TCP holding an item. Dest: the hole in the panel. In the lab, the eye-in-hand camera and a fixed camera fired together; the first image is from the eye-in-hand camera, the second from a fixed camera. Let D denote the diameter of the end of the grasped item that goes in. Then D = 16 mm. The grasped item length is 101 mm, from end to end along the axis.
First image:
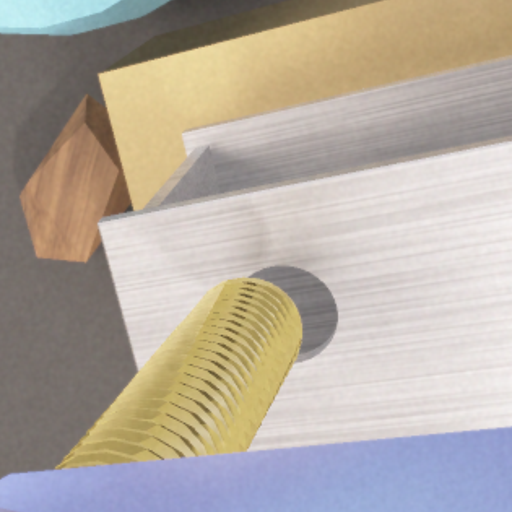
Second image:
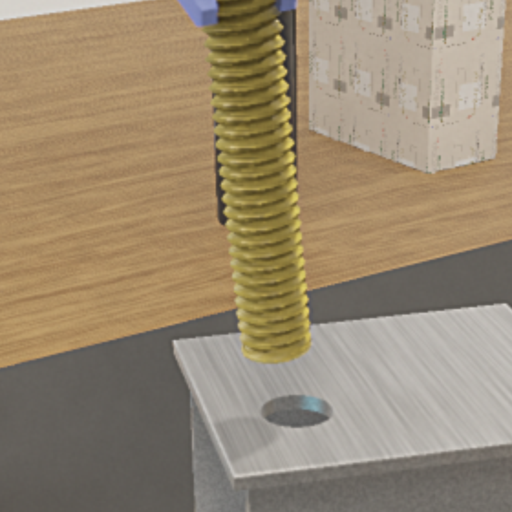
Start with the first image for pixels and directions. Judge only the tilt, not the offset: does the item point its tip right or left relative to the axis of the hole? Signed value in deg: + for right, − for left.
3
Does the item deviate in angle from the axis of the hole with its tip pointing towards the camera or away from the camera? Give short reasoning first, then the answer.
Tip at (248, 328)
30 mm back along its center line: (198, 401)
If it were straight, that would be at (205, 421)
The difference has a component of 15.6 px towards the camera
At about 7.23 px/mm, that's 15.6 / 7.23 = 2.2 mm
Its back end leans asin(2.2 / 30) = 4° that way, so its tip points away from the camera
Final answer: away
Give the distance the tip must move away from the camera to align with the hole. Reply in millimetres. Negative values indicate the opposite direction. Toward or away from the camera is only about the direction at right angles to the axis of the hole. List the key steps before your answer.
The first image: tip at (248, 328), hole at (283, 315)
The second image: tip at (276, 349), hole at (296, 410)
Let g be the gap along the axis, d the offset away from the first image's camera, and s the offset to the right in the first image
s ≈ -3.9 mm
In the first image it looks 3.4 mm out along the axis: 0.39 g + 0.92 d + 0.02 s = 3.4
In the second image it looks 13.6 mm out along the axis: 0.89 g - 0.14 d + 0.42 s = 13.6
Solving: g = 16.6 mm, d = -3.3 mm
Final answer: 3.3
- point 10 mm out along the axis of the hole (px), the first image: (273, 340)
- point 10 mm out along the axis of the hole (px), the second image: (296, 370)
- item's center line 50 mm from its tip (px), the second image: (252, 127)
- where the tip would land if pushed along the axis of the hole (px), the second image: (277, 416)
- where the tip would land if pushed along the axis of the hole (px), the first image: (267, 288)
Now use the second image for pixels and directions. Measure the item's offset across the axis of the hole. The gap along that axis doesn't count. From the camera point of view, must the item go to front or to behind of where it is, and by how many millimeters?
To behind, 2.7 mm
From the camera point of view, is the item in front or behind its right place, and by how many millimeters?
In front, 2.7 mm
